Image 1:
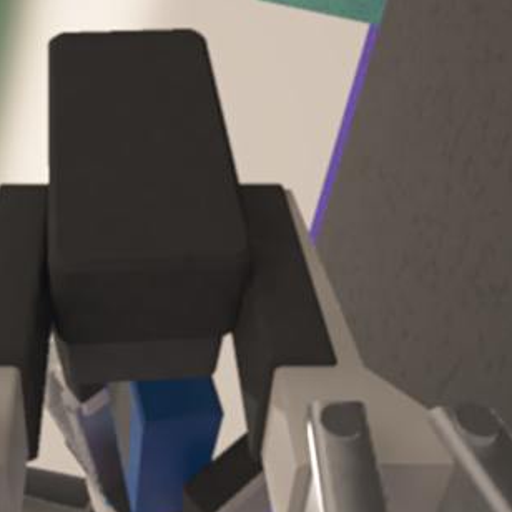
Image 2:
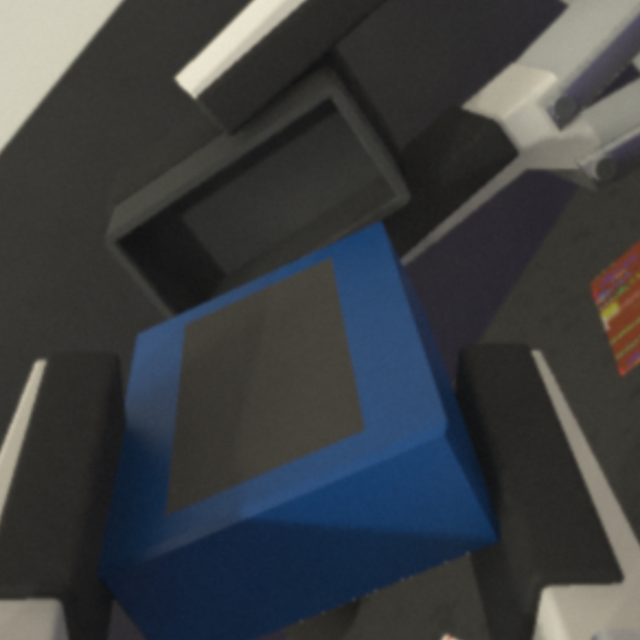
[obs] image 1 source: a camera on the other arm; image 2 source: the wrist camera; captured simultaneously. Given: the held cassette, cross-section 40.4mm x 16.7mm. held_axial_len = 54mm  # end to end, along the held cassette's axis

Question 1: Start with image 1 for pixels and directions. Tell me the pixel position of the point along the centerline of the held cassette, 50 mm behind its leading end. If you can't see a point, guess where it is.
(149, 431)
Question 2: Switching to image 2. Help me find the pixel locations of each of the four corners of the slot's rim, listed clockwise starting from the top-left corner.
(117, 242), (331, 99), (397, 197), (189, 329)
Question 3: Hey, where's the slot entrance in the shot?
(256, 220)
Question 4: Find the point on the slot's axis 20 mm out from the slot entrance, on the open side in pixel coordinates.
(258, 268)
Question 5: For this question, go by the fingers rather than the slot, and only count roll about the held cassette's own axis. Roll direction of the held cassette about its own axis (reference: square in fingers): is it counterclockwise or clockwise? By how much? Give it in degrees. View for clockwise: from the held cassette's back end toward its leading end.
Counterclockwise, 25.9°
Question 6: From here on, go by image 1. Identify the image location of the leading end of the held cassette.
(159, 330)
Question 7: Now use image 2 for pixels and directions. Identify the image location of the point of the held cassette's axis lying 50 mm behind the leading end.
(298, 537)
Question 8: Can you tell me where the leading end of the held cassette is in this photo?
(281, 320)
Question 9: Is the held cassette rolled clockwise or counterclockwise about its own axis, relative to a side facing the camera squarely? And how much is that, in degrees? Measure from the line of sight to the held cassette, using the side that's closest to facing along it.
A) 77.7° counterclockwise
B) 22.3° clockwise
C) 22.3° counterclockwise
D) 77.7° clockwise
C
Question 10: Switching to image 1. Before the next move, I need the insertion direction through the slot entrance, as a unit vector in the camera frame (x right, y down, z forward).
[0.02, -0.69, -0.72]
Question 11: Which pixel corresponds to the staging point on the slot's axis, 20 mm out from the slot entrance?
(129, 317)
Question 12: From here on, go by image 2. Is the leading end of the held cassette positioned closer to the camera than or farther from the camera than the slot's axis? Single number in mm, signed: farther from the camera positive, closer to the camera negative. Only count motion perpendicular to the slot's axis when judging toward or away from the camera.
5.9
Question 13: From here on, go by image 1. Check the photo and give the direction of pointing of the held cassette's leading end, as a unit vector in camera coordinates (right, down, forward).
[0.02, -0.69, -0.72]
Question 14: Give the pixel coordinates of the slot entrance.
(132, 260)
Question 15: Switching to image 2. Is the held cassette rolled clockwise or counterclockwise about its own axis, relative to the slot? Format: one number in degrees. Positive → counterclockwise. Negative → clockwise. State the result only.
-7.9
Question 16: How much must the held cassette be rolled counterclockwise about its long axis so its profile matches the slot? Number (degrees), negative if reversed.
7.9
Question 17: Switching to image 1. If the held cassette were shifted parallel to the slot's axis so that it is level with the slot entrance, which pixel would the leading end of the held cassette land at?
(167, 256)
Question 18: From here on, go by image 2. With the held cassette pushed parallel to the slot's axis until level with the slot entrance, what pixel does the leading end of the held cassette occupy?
(275, 250)
